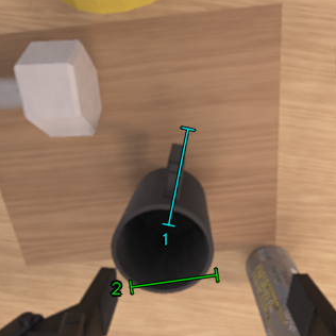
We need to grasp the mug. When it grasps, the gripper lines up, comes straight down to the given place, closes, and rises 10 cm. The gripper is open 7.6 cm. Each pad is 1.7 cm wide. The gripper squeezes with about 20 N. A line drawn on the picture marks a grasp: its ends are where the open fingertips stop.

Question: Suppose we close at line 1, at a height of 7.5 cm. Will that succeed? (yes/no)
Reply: yes
